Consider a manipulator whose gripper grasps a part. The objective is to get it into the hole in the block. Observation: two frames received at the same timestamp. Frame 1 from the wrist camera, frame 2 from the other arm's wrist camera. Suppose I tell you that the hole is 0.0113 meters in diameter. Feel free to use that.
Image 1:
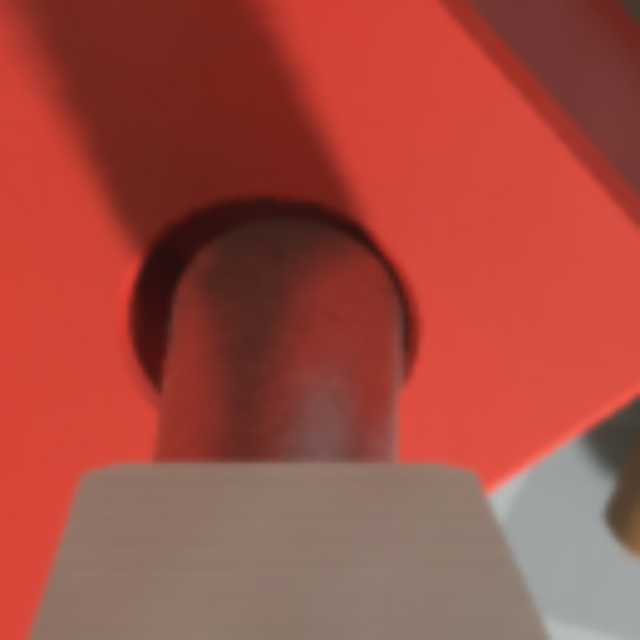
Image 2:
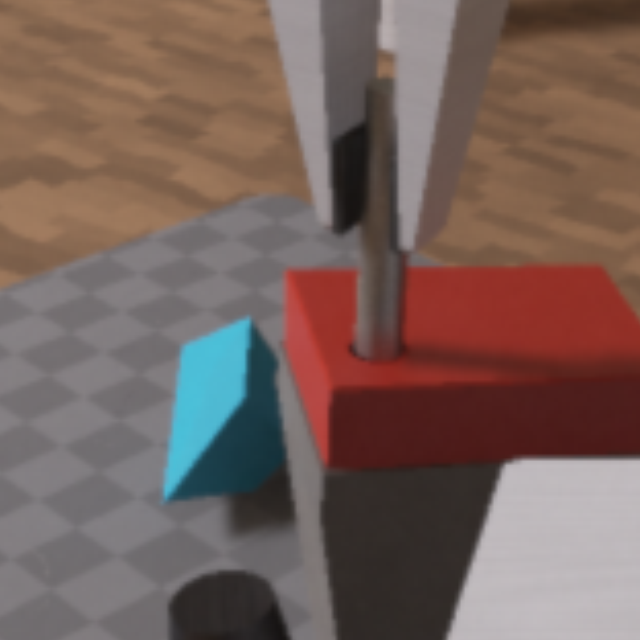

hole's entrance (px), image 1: (268, 328)
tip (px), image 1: (287, 320)
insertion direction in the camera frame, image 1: [-0.01, -0.56, 0.83]
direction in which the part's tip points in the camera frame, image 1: [-0.01, -0.57, 0.82]
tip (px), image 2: (379, 349)
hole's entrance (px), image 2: (379, 348)
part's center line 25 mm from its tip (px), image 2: (385, 228)
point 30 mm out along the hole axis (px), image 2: (386, 201)
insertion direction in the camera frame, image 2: [-0.15, 0.83, 0.53]
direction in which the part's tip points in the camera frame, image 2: [-0.15, 0.84, 0.53]
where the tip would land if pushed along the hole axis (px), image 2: (379, 350)
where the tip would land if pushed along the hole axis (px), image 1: (287, 318)
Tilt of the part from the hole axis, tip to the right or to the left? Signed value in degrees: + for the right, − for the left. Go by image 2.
0
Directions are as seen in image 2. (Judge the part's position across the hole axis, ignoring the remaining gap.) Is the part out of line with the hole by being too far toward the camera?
Yes
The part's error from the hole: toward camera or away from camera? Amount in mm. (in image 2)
Toward camera, 0.9 mm.
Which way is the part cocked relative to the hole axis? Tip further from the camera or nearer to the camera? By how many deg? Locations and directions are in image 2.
0°
